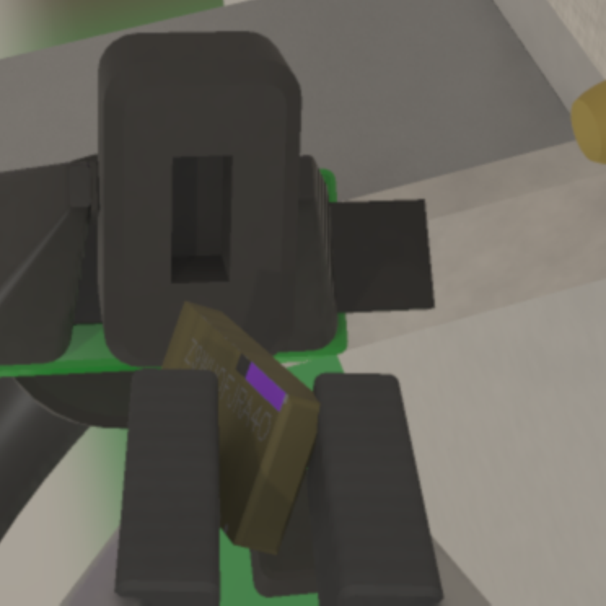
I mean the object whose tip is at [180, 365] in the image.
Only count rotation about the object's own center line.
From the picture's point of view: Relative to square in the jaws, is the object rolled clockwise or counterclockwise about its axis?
Clockwise
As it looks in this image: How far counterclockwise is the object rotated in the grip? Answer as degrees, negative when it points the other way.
-19.0
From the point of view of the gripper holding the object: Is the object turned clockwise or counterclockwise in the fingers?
Clockwise
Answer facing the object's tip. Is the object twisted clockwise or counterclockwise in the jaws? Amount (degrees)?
19.0° counterclockwise
